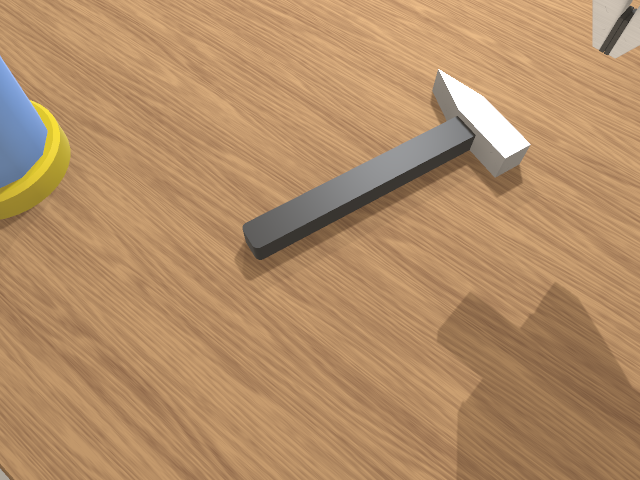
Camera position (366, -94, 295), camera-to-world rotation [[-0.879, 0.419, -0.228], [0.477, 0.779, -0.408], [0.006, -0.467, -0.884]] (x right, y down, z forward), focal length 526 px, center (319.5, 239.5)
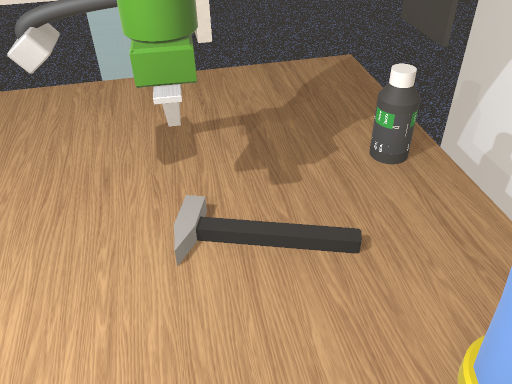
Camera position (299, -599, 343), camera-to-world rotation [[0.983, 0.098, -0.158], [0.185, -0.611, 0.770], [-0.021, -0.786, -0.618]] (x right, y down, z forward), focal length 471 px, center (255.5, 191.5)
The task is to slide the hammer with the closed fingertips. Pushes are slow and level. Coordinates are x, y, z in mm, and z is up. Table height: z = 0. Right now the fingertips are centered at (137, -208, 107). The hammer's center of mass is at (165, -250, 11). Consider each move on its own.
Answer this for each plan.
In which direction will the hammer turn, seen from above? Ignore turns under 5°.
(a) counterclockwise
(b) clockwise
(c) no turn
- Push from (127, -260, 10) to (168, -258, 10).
a
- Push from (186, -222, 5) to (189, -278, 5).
b
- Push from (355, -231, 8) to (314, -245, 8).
c
